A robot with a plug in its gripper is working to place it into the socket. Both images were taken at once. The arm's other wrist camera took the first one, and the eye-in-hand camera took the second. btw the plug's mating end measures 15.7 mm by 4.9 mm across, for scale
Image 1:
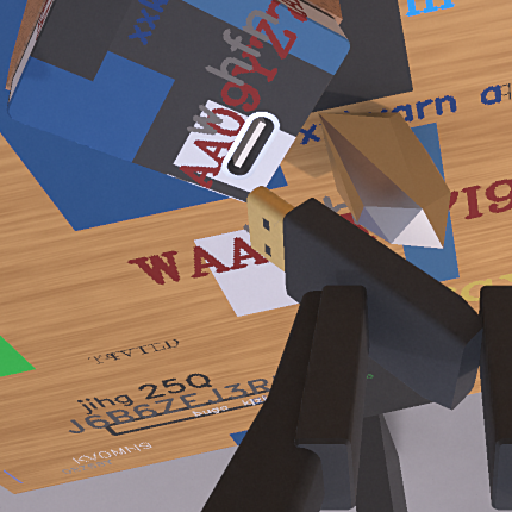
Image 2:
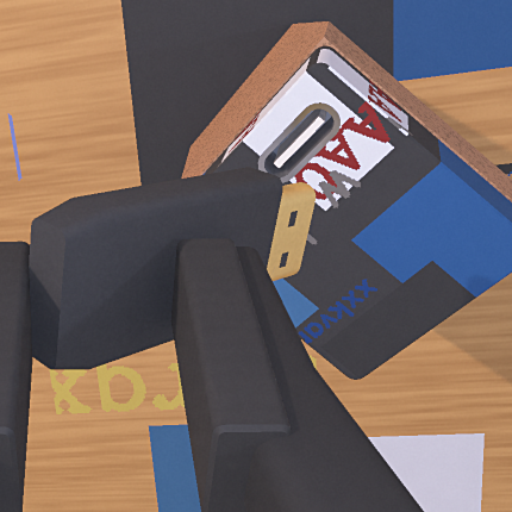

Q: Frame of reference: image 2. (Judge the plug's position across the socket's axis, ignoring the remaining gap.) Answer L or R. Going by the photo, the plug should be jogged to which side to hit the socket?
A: L

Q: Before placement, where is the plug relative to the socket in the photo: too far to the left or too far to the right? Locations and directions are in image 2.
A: It's too far to the right.

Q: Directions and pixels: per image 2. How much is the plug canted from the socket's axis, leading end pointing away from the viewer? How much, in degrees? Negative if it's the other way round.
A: 6

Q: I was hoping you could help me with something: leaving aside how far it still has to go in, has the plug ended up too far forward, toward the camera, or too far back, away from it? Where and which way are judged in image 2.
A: back

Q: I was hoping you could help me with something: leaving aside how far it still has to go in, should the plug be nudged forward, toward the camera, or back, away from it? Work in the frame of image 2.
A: forward

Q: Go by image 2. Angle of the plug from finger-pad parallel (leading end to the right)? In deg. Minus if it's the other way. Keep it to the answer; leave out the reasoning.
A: 50

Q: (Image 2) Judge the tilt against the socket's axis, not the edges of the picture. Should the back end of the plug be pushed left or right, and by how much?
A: Right, 32°

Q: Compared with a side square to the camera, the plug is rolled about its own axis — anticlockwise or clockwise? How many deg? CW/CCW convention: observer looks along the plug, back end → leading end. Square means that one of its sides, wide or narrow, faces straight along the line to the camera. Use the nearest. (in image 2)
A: 31° clockwise

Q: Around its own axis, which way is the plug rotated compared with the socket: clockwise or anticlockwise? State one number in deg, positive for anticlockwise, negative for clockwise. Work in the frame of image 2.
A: 35

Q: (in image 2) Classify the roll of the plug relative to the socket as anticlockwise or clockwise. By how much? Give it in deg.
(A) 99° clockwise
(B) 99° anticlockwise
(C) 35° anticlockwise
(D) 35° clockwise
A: C
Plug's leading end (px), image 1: [257, 217]
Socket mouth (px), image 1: [250, 146]
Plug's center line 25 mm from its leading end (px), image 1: [350, 284]
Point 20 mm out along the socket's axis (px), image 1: [265, 193]
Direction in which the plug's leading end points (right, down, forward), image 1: [-0.77, -0.49, 0.41]
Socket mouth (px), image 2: [298, 144]
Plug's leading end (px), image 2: [296, 229]
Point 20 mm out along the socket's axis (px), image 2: [287, 182]
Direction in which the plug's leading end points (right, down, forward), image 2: [0.78, -0.23, 0.58]
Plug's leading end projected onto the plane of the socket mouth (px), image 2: [312, 160]
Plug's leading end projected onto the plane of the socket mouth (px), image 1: [234, 137]

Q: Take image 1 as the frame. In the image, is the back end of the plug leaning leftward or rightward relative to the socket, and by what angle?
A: Rightward, 30°

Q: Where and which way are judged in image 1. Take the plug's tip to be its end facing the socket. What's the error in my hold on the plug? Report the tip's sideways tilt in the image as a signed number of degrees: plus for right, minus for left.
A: -30°

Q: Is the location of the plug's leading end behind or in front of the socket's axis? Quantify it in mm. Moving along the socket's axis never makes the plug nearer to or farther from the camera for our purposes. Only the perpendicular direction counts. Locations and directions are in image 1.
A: 3.3 mm in front

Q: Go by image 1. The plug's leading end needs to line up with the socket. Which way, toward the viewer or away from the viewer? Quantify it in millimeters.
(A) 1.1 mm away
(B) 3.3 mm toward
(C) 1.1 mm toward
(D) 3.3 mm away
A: D
